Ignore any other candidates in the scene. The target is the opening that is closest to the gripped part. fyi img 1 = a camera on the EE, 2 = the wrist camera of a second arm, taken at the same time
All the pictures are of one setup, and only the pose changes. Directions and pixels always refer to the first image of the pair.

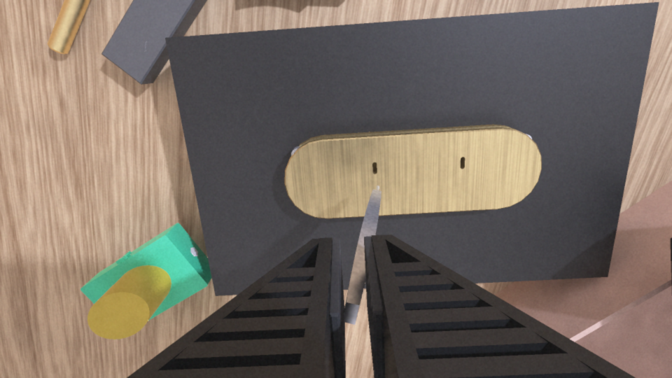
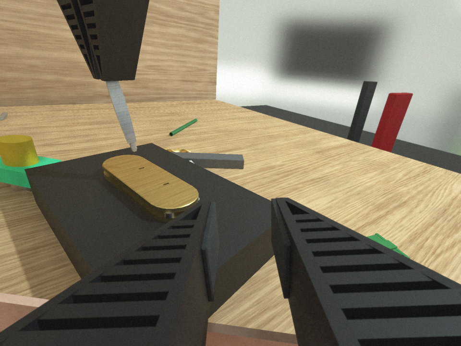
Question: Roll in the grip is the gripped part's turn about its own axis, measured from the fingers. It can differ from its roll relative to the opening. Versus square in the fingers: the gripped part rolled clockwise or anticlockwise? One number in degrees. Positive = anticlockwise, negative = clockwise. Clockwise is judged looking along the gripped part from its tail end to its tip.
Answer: -12
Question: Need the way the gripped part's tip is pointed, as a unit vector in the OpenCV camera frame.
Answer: [0.19, -0.44, 0.88]

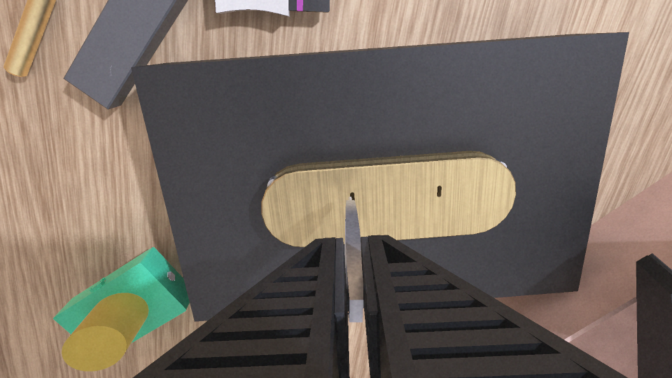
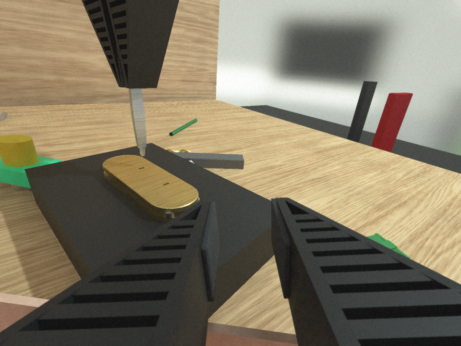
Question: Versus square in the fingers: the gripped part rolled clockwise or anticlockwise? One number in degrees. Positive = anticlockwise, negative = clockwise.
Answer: -4
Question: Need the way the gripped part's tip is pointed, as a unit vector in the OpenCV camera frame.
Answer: [0.01, -0.36, 0.93]

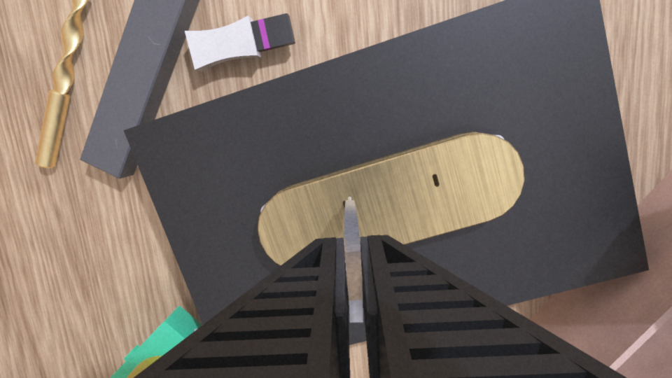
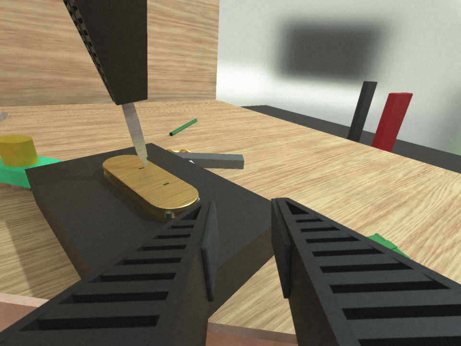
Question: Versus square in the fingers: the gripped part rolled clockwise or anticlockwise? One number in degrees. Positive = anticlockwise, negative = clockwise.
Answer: -1
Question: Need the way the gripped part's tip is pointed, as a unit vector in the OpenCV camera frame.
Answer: [0.01, -0.36, 0.93]
